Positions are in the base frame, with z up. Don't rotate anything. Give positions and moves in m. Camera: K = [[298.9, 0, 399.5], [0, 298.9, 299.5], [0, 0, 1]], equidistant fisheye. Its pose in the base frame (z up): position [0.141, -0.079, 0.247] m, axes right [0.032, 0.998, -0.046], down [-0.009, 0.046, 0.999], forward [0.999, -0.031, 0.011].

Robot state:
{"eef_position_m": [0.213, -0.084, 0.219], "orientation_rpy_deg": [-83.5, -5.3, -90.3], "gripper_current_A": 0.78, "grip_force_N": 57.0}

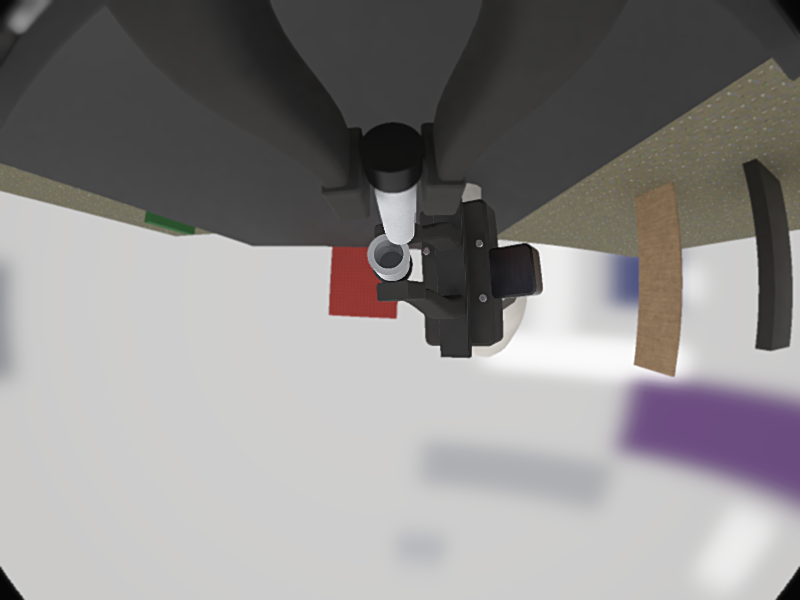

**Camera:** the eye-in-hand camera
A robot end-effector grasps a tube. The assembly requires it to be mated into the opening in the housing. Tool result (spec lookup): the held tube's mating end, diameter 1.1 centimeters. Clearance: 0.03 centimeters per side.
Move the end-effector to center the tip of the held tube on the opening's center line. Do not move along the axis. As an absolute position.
[0.213, -0.088, 0.227]
